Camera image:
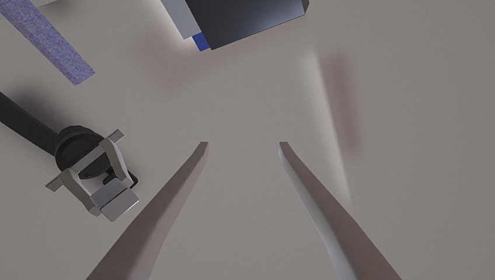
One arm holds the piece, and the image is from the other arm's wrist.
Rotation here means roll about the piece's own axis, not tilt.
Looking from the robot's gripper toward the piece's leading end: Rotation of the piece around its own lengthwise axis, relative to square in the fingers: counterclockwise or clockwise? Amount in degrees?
8° counterclockwise
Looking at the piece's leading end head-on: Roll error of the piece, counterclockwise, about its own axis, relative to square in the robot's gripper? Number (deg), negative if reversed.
-8
